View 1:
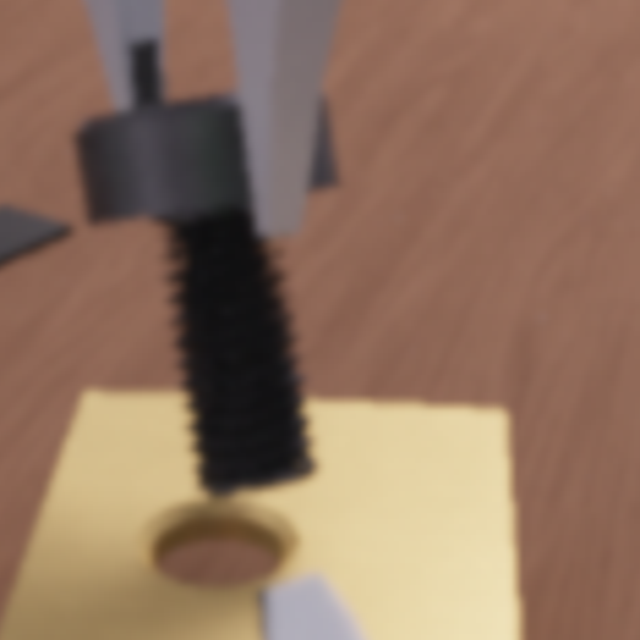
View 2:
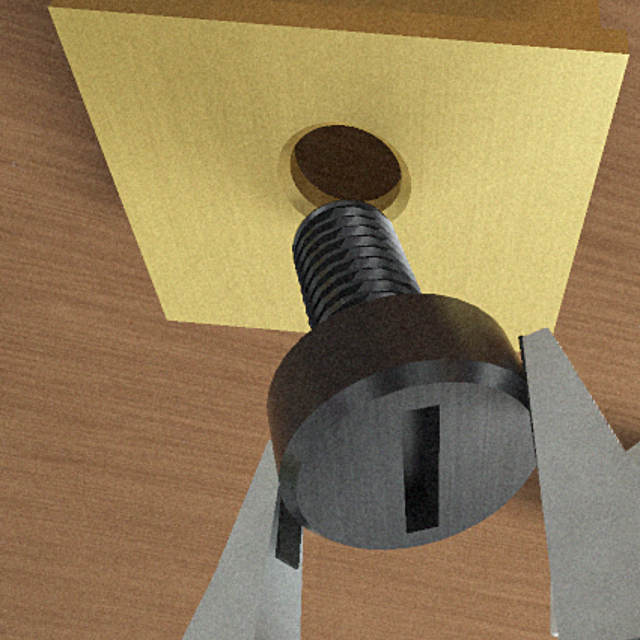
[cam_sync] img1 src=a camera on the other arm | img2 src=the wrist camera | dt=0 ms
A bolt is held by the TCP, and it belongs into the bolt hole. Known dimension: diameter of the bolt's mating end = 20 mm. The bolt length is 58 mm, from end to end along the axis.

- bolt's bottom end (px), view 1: [257, 481]
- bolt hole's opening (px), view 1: [217, 540]
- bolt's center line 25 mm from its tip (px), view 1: [232, 317]
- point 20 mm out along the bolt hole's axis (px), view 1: [215, 427]
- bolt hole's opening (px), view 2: [344, 181]
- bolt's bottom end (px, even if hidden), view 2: [343, 244]
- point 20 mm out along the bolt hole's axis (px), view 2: [327, 256]
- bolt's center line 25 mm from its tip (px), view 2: [371, 326]
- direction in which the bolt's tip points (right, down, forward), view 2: [-0.26, -0.70, 0.67]
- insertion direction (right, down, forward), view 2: [0.08, -0.83, 0.56]
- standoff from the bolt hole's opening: 10 mm
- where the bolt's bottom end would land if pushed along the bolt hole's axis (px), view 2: [351, 207]
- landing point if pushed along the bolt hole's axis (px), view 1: [257, 538]
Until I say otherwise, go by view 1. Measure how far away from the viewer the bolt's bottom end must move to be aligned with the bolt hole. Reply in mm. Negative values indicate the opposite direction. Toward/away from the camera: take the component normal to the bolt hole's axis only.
0
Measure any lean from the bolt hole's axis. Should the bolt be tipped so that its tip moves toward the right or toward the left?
Its tip should move toward the left.
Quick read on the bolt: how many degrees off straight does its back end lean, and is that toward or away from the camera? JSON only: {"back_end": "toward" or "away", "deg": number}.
{"back_end": "away", "deg": 20.6}
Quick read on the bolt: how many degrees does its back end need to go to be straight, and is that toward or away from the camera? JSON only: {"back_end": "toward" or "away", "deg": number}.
{"back_end": "toward", "deg": 20.6}
